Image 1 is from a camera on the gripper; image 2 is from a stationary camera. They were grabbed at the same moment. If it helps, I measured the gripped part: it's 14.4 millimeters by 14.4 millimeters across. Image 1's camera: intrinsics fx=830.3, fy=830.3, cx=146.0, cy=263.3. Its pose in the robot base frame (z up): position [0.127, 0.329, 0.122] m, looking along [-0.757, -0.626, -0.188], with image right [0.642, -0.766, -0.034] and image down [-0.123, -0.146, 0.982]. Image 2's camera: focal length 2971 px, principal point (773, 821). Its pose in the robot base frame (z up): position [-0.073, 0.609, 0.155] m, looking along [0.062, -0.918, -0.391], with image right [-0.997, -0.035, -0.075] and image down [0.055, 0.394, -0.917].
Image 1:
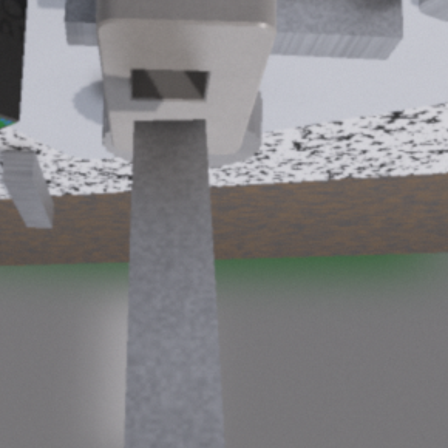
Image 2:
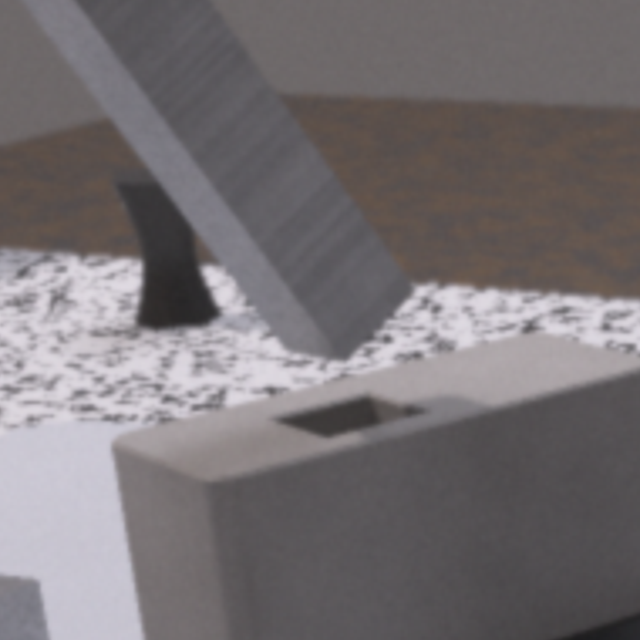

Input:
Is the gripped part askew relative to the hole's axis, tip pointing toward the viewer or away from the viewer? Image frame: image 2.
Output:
Away

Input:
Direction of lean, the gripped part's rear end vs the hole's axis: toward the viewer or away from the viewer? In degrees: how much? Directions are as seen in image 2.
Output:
14° toward

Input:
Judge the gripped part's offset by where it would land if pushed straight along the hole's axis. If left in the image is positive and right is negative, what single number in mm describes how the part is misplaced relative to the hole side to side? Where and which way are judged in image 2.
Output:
-2 mm

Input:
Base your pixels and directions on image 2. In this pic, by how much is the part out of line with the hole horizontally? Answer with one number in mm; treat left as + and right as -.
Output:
-2 mm

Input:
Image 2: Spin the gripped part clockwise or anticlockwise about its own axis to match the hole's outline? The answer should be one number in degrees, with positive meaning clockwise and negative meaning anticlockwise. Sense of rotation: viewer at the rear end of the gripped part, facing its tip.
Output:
2

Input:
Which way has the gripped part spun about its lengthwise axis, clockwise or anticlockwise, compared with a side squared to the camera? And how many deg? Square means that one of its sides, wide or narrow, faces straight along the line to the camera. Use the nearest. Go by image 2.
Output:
22° anticlockwise

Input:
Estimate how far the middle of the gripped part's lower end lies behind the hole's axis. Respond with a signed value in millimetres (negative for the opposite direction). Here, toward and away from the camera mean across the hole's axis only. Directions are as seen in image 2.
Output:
2

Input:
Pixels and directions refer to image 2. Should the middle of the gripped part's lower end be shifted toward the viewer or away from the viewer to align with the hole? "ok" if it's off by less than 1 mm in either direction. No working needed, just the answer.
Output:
Toward
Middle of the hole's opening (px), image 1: (168, 86)
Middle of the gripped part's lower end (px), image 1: (170, 145)
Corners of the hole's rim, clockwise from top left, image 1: (129, 69), (208, 71), (203, 101), (131, 99)
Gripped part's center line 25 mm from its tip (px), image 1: (171, 235)
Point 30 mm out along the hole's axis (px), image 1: (164, 228)
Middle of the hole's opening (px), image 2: (348, 414)
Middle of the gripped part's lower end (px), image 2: (352, 323)
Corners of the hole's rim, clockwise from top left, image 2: (269, 418), (368, 392), (428, 411), (328, 437)
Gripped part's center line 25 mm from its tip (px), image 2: (244, 176)
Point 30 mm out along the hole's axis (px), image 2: (318, 190)
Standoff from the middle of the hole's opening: 12 mm
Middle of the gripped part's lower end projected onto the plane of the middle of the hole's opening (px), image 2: (364, 409)
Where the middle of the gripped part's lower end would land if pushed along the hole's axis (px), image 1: (171, 91)
